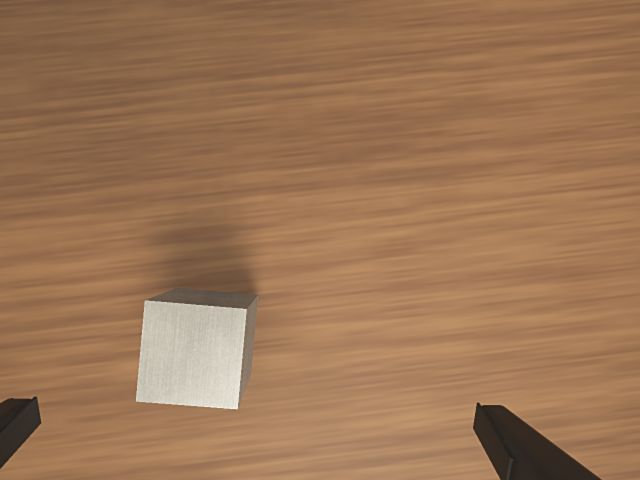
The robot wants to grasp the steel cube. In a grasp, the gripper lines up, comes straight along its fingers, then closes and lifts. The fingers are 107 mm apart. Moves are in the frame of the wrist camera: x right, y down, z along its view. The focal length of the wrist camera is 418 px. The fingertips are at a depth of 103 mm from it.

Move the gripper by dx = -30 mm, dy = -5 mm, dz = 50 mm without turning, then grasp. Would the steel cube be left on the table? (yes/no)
no

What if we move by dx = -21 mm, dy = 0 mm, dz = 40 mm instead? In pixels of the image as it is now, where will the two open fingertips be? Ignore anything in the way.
(56, 361) and (371, 367)
